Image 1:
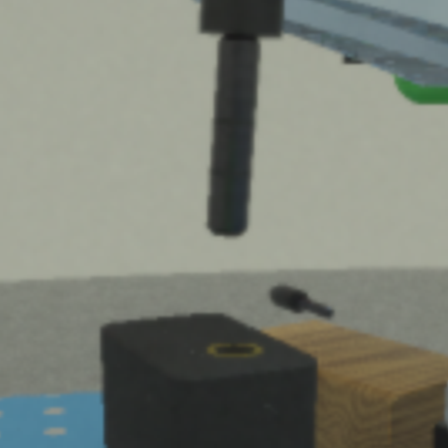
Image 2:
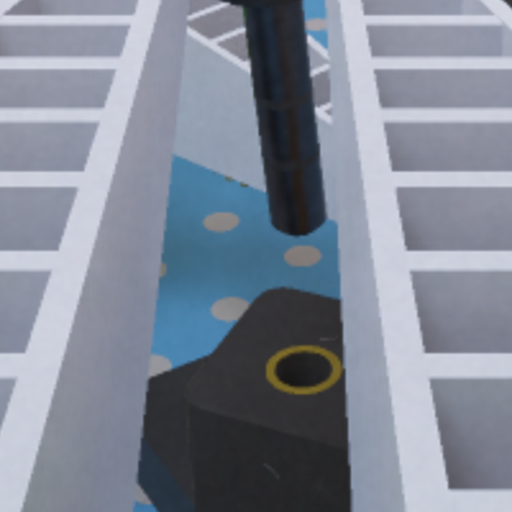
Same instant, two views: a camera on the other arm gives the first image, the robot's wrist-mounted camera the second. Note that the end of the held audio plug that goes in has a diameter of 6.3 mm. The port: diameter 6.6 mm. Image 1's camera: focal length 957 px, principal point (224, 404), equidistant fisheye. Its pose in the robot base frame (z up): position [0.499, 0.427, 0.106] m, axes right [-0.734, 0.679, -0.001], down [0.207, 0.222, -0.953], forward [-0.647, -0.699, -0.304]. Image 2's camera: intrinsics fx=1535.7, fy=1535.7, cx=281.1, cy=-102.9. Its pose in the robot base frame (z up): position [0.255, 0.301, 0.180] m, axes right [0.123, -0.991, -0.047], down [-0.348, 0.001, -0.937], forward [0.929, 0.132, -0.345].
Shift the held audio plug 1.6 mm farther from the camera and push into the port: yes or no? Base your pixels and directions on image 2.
No. That move goes the wrong way. Swing the held audio plug's top 3.5° right, pivoting on its tip. Move the held audio plug 1.6 mm closer to the camera. Then guide it straight in.
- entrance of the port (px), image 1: (234, 349)
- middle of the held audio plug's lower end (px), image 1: (226, 234)
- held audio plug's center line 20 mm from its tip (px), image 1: (235, 101)
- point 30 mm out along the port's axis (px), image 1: (235, 155)
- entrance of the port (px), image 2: (303, 369)
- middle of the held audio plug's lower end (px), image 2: (299, 224)
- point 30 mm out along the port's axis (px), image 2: (291, 137)
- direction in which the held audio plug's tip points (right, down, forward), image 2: [0.11, 0.92, 0.37]
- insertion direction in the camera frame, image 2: [0.05, 0.94, 0.35]
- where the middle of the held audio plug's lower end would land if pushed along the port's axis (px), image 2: (306, 360)
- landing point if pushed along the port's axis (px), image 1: (226, 351)

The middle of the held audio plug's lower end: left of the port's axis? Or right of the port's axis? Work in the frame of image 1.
left

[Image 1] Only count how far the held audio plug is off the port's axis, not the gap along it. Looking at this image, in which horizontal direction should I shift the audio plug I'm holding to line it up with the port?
To the right.
